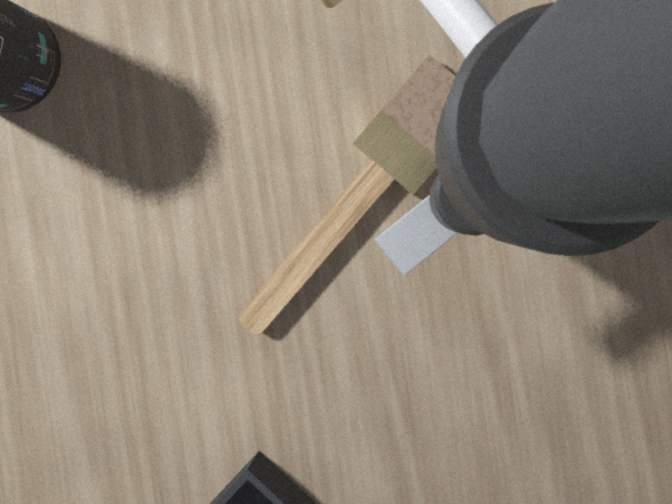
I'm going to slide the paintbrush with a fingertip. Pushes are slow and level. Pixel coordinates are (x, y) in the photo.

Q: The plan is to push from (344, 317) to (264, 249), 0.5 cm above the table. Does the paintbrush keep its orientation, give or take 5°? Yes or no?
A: No
